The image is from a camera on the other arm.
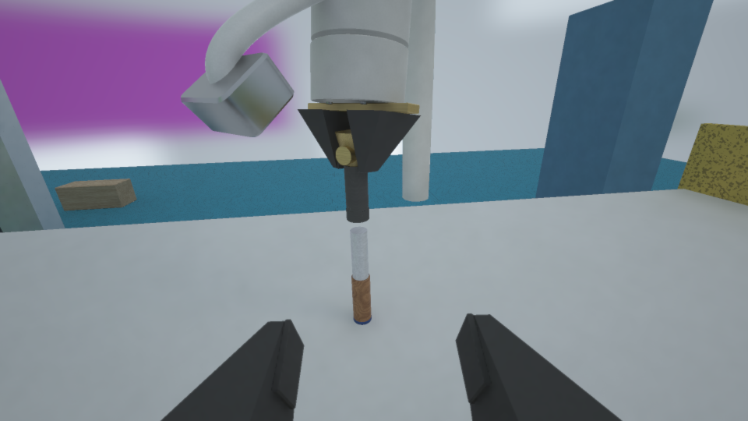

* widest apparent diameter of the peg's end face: 17 px
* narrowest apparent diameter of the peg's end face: 7 px
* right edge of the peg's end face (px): (367, 229)
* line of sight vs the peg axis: 65°
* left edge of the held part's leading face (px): (346, 219)
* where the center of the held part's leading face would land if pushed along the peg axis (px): (358, 230)

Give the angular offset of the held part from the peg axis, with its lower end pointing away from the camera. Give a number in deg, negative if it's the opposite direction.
0
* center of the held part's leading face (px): (358, 218)
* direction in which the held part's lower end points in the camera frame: [0.02, 0.93, 0.36]
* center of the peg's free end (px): (358, 230)
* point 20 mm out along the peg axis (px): (357, 208)
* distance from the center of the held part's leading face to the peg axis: 0 mm
